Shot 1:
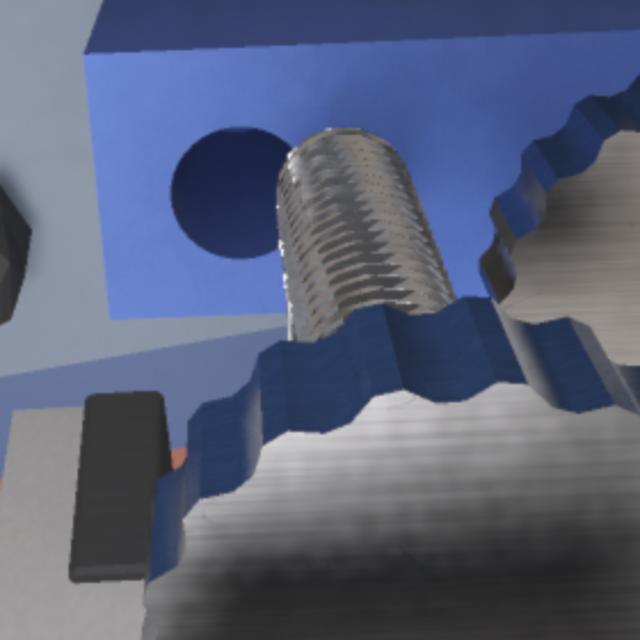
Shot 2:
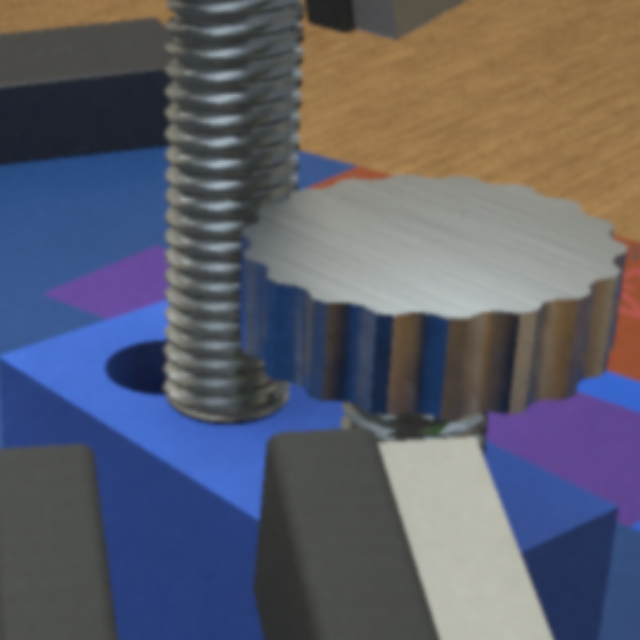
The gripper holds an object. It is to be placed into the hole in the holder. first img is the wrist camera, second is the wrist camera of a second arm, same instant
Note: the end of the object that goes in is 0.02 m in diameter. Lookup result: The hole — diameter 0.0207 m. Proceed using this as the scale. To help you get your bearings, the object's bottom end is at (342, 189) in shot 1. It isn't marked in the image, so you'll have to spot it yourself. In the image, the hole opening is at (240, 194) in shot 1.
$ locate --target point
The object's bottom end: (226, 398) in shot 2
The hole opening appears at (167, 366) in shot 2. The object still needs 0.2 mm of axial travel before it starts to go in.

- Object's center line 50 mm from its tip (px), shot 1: (379, 349)
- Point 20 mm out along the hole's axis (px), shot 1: (242, 249)
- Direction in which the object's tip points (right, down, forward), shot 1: [0.00, -0.50, 0.87]
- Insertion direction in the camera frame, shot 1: [-0.01, -0.50, 0.87]
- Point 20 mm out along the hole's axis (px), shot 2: (167, 254)
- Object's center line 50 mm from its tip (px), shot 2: (233, 90)
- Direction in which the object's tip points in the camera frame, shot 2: [0.06, 0.87, 0.49]
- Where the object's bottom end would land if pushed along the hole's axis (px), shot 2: (226, 399)
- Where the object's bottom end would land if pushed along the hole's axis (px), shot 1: (342, 189)

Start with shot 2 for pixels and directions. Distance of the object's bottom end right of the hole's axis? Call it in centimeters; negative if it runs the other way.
1.0

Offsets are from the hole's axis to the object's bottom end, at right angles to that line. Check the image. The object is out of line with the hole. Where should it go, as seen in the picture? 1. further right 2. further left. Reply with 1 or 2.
2
